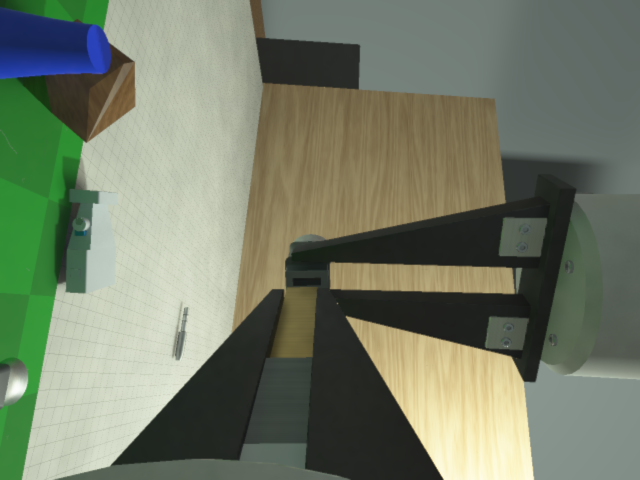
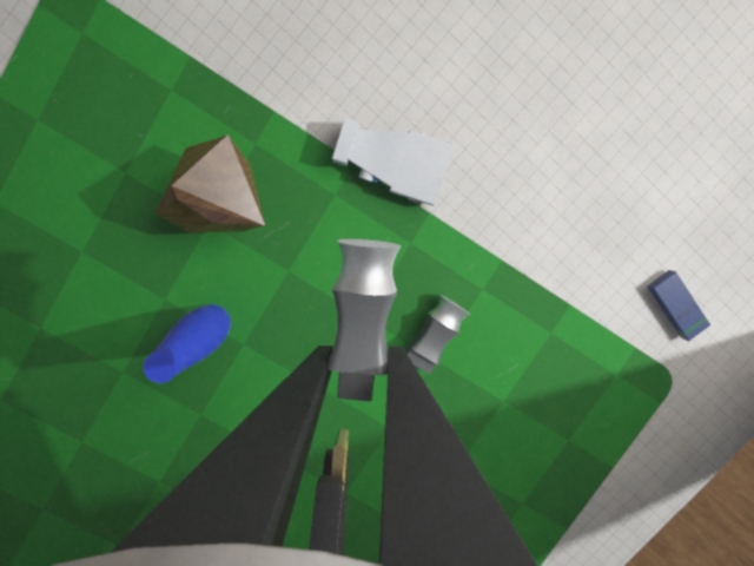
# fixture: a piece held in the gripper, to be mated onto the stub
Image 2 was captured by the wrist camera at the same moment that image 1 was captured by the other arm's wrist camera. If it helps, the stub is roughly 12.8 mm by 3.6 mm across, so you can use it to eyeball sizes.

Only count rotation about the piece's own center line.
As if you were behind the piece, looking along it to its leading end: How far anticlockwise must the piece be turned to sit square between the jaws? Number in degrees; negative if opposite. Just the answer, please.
-0.3
